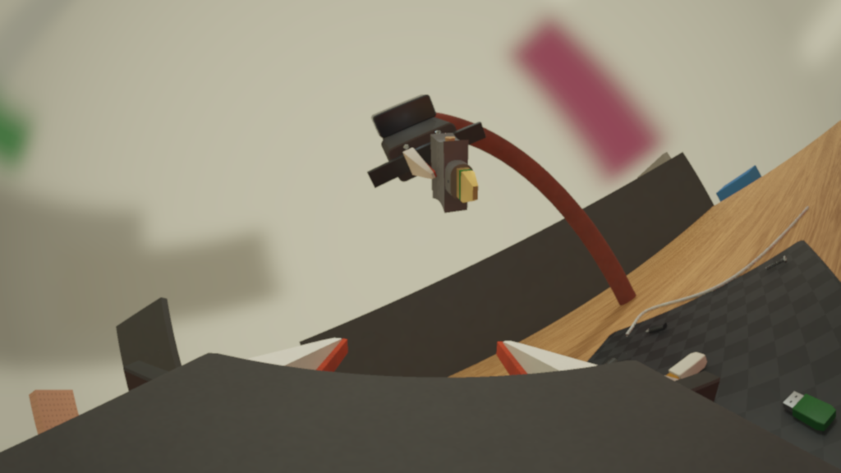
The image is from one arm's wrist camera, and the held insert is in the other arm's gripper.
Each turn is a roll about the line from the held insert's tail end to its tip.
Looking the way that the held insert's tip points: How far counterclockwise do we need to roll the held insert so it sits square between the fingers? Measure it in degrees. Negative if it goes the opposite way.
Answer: -20
